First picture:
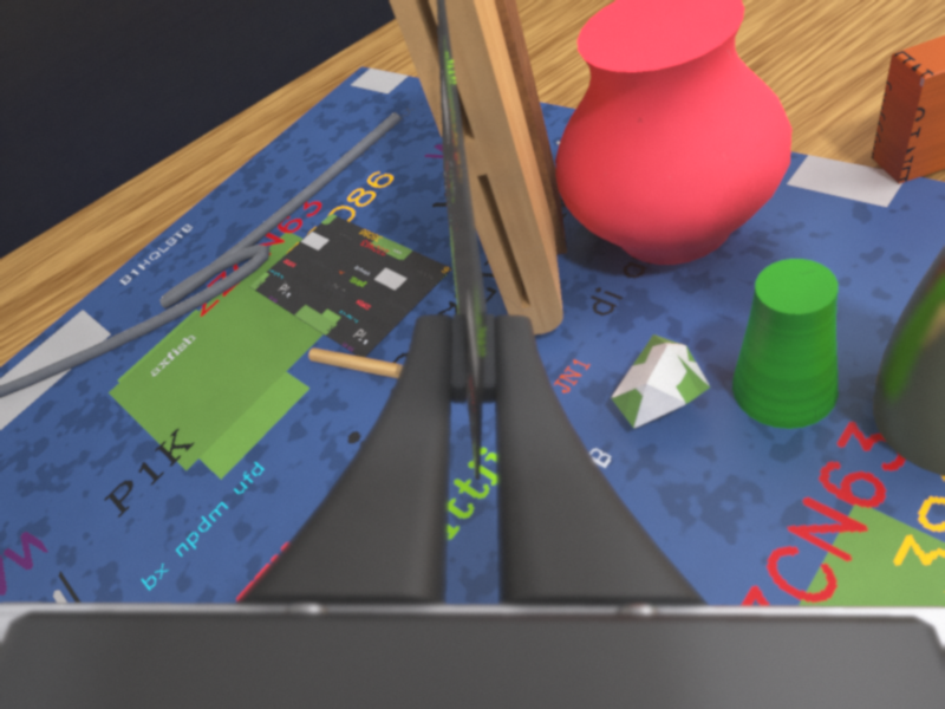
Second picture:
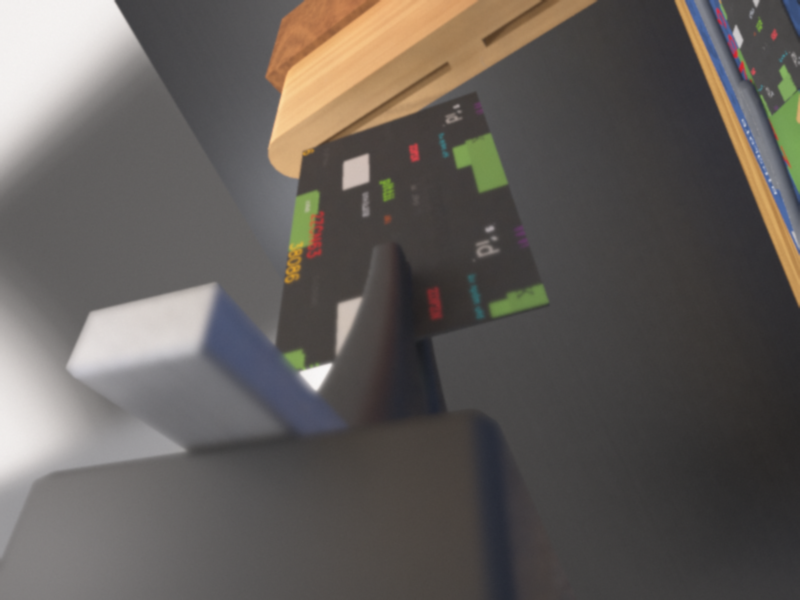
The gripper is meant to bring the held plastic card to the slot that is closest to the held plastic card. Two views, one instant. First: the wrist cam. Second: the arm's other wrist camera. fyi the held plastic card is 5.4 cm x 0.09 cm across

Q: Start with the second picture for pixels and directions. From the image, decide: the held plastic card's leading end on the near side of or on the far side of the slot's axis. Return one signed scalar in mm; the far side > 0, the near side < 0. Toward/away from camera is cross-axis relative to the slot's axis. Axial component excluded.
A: -3.5
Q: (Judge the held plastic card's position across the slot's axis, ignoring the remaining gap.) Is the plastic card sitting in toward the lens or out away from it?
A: in
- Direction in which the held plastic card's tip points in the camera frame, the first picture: [-0.10, -0.83, 0.55]
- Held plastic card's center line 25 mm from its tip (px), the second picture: (390, 168)
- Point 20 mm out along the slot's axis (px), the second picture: (370, 155)
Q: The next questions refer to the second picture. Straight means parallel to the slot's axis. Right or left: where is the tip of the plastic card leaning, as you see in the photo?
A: left
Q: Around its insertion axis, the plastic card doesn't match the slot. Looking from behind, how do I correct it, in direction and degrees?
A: Counter-clockwise by 17°
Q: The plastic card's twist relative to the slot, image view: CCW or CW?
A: CW
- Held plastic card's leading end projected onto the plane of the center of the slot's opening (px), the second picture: (387, 105)
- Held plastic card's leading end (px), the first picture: (441, 83)
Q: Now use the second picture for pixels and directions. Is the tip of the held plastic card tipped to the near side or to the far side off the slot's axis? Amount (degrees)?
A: 7° to the far side
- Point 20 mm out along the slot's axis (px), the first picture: (432, 86)
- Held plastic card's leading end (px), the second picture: (387, 123)
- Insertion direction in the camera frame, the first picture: [0.00, -0.78, 0.62]
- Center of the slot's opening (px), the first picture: (435, 40)
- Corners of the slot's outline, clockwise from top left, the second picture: (302, 154), (447, 61), (452, 69), (308, 160)
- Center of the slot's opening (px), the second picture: (372, 114)
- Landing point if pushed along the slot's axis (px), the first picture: (443, 63)
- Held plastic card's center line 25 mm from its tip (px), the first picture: (450, 156)
